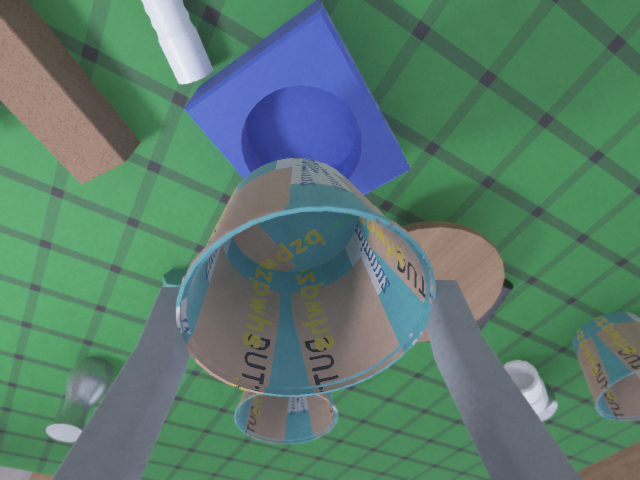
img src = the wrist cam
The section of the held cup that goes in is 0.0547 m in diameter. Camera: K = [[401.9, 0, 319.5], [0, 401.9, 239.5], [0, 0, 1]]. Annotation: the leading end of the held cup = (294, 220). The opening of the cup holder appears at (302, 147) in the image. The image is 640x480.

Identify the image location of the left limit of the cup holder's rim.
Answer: (241, 145)

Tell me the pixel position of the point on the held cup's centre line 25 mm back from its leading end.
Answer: (300, 256)

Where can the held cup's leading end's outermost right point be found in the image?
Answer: (359, 217)

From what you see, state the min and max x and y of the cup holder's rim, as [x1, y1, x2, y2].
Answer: [241, 85, 361, 199]

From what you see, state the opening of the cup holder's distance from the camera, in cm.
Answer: 19.8 cm

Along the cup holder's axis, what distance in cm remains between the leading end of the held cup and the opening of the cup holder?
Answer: 4.37 cm

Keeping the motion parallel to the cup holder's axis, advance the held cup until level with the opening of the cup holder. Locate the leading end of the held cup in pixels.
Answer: (295, 170)

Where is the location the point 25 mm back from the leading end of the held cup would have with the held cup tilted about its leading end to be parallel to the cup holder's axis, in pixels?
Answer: (293, 259)

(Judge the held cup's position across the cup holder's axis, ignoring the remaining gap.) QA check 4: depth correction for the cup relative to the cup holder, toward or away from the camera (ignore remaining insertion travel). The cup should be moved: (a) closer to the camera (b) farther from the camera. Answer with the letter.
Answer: a

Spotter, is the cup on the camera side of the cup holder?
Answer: No

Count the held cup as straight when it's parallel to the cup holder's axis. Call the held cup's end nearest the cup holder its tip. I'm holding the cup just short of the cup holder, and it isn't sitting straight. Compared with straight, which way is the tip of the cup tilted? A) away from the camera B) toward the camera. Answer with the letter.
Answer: A

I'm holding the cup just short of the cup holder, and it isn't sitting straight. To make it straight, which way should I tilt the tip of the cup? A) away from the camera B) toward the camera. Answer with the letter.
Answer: B

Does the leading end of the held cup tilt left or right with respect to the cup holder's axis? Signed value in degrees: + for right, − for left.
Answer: -6
